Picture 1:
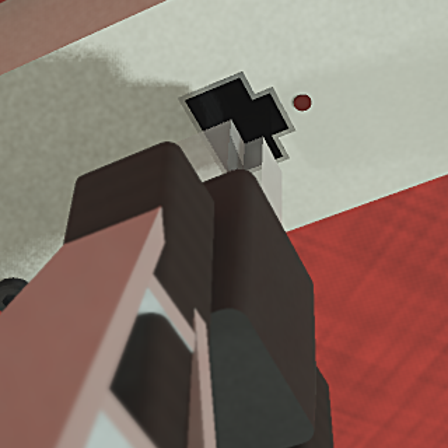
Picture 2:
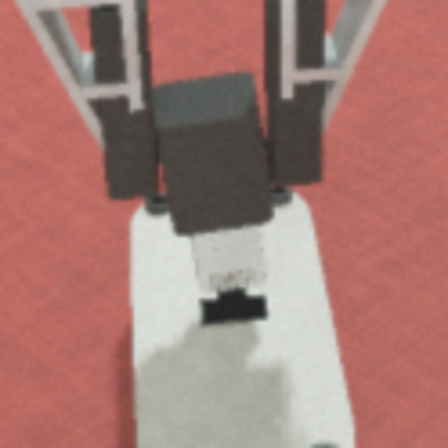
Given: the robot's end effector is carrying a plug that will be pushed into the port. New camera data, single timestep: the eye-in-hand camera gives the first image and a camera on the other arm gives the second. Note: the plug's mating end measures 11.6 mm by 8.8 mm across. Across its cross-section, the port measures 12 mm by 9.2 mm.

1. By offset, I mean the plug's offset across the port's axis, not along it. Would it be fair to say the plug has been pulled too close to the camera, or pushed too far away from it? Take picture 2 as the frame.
pulled

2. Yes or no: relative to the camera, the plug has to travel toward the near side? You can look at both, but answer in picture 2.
No

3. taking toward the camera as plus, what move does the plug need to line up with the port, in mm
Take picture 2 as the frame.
-0.8 mm

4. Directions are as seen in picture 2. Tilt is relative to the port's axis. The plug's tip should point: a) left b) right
a

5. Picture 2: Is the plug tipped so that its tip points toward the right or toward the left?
Its tip points toward the right.

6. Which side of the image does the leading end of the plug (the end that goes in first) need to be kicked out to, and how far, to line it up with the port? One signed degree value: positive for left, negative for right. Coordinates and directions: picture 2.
5°
